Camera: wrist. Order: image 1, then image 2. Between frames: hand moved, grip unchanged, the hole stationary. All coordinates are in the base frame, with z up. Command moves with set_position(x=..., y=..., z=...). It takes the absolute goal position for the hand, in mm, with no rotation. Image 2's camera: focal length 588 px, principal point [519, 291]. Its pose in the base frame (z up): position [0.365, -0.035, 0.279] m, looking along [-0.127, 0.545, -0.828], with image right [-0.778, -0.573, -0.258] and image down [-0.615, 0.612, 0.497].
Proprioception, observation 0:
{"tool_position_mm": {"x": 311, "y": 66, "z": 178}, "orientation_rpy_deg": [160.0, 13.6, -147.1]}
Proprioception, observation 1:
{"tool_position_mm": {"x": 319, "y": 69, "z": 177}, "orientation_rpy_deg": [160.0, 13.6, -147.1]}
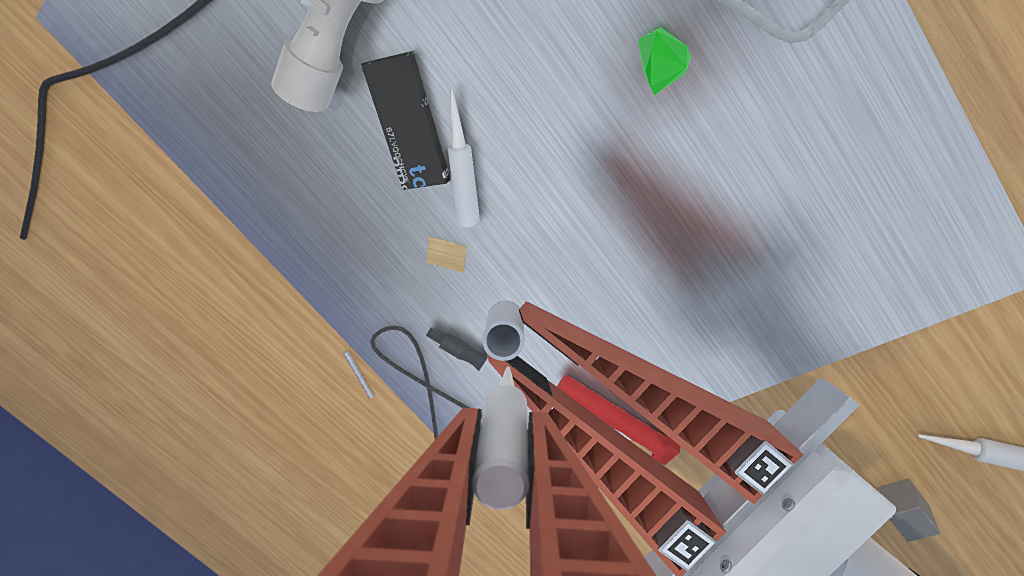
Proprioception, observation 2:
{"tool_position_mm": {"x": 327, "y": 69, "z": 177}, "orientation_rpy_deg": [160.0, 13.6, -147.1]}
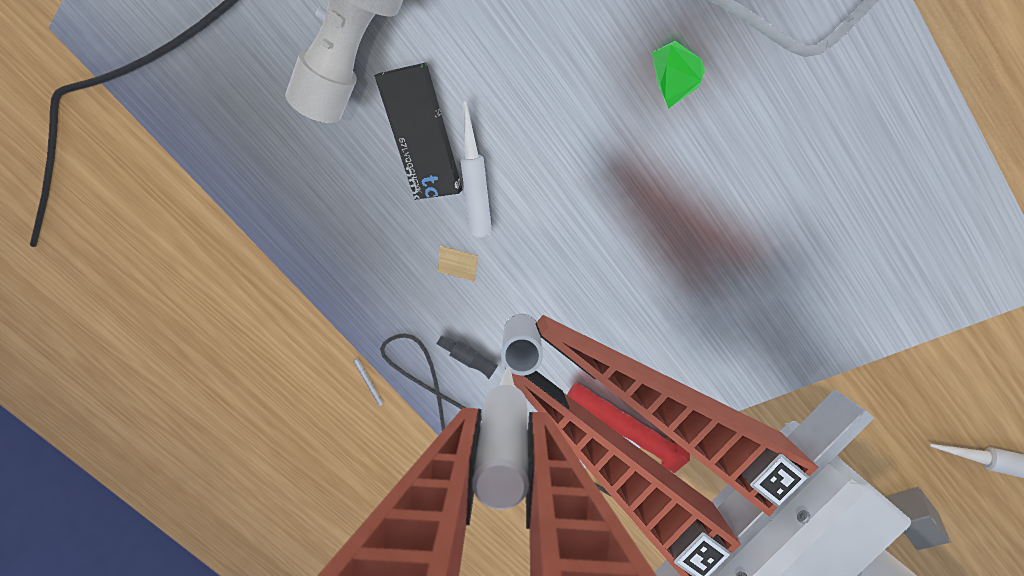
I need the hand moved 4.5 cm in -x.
set_position(x=282, y=69, z=177)
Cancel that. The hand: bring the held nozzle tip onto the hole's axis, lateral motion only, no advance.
set_position(x=324, y=65, z=175)
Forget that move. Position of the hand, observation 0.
{"x": 311, "y": 66, "z": 178}
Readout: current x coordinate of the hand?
327 mm
